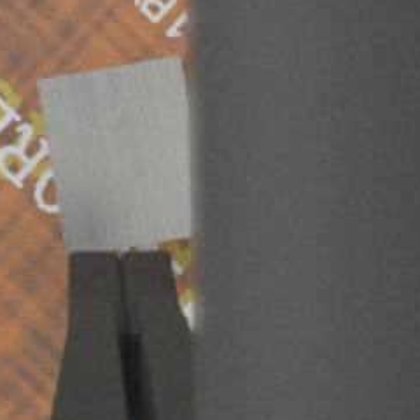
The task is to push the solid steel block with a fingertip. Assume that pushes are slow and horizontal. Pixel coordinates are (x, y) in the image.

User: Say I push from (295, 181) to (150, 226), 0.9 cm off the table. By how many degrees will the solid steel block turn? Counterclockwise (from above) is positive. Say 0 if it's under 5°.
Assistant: -36
